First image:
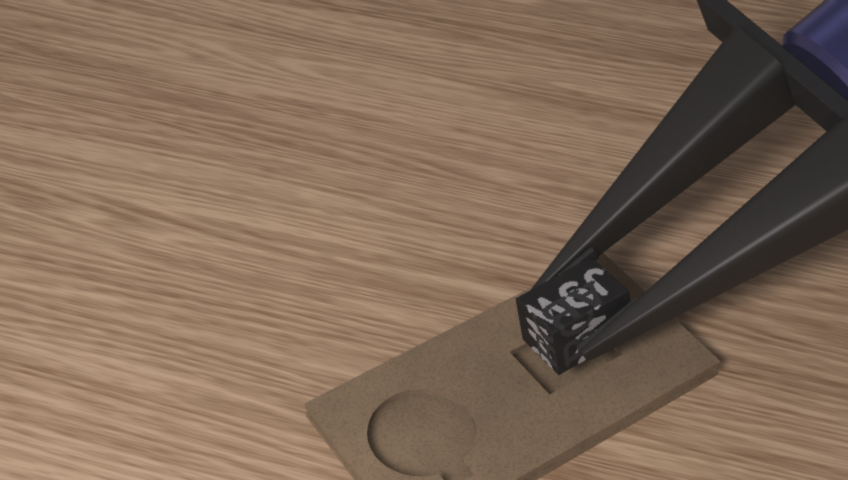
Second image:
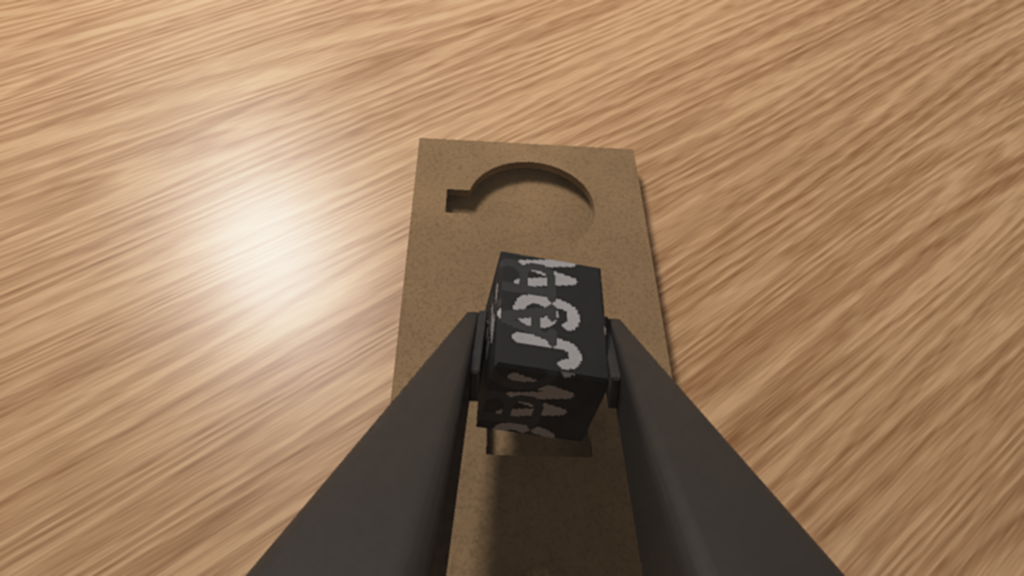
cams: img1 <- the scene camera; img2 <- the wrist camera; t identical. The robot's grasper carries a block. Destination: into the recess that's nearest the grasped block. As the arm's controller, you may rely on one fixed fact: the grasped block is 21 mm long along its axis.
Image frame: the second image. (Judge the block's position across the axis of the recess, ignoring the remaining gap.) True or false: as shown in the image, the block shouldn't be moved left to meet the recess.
True
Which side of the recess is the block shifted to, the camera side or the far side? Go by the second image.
The camera side, 3 mm.
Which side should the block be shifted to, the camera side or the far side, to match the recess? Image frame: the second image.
The far side, 3 mm.
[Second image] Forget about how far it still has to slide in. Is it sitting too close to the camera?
Yes
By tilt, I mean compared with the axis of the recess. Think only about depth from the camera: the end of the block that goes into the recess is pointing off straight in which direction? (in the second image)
Toward the camera
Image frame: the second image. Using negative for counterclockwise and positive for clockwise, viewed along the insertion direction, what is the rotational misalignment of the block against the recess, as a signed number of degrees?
+3°
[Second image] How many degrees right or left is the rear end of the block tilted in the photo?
6° right.
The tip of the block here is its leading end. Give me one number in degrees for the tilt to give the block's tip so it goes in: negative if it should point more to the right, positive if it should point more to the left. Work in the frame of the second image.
-6°
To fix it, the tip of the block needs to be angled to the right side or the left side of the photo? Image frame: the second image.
It needs to be angled to the right side.
